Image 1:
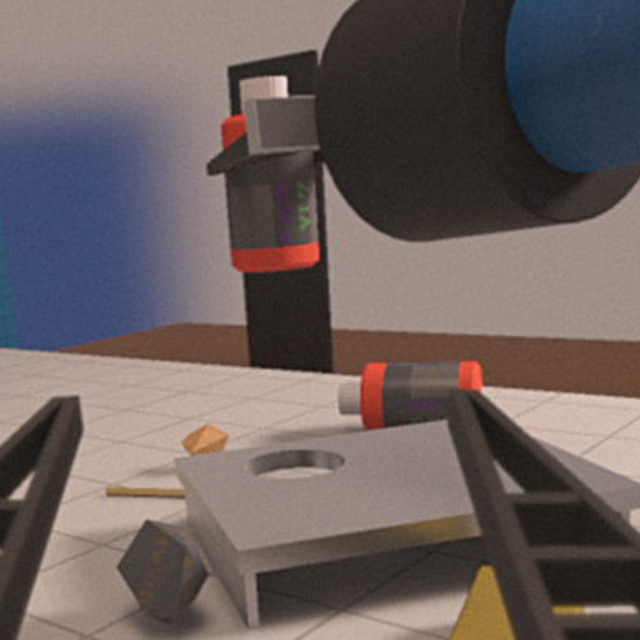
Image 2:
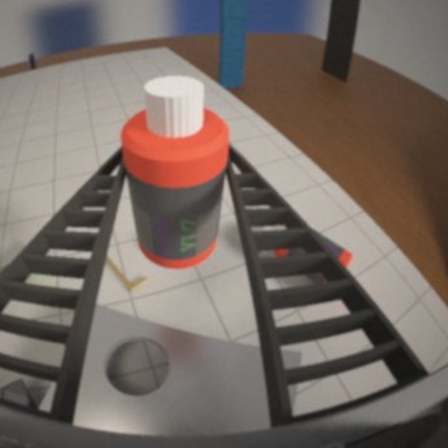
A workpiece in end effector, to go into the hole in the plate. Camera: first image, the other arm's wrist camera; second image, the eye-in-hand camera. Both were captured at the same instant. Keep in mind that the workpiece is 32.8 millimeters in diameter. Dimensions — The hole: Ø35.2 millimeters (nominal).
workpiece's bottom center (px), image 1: (275, 267)
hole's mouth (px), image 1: (294, 463)
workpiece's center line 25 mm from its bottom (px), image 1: (270, 198)
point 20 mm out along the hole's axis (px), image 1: (291, 407)
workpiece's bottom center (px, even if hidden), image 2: (177, 238)
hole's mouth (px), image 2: (136, 365)
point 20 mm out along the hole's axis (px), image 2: (131, 356)
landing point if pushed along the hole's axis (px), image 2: (178, 304)
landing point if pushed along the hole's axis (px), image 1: (286, 431)

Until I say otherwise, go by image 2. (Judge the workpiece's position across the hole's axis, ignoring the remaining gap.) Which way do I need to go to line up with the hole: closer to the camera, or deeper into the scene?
Closer to the camera.

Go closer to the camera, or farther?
Closer.

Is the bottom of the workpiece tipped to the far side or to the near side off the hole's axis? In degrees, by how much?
0 deg

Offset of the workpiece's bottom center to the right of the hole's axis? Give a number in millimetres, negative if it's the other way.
+29.5
